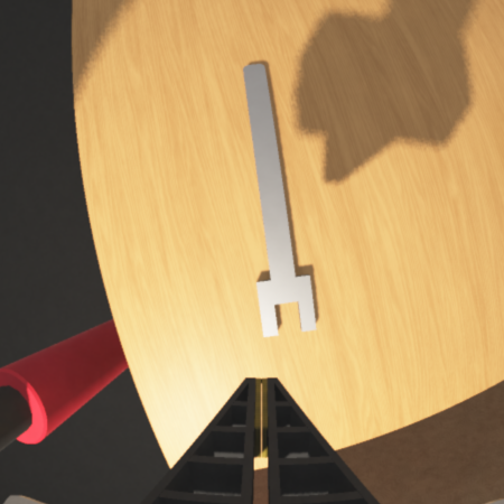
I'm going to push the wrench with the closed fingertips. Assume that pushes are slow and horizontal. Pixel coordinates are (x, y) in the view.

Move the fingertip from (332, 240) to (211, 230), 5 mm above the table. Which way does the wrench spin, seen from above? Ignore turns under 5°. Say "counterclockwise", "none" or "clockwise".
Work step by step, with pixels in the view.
In the view, it goes mostly left.
The center of mass is at (272, 203).
The push's line passes below the center of mass.
Pushing left, below the center of mass, turns it clockwise.
Answer: clockwise
